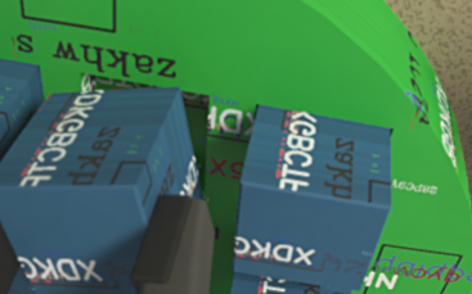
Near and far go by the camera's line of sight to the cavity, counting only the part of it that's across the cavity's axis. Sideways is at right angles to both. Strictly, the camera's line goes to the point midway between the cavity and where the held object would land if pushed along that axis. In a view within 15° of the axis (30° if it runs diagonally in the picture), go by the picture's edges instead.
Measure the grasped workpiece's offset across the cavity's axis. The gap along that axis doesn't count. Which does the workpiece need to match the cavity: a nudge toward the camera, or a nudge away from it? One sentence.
It needs a nudge away from the camera.

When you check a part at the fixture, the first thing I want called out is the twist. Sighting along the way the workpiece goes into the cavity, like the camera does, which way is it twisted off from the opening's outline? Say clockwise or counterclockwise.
counterclockwise

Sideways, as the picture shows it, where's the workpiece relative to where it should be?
Too far left

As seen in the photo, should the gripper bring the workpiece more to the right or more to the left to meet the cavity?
It should bring it more to the right.

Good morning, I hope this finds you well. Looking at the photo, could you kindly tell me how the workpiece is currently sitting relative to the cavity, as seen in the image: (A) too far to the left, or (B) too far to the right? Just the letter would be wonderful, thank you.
A

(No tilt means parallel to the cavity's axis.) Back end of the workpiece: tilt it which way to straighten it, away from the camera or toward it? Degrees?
Away from the camera, 7°

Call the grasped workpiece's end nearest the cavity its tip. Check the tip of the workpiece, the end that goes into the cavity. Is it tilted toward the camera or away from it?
Away from it
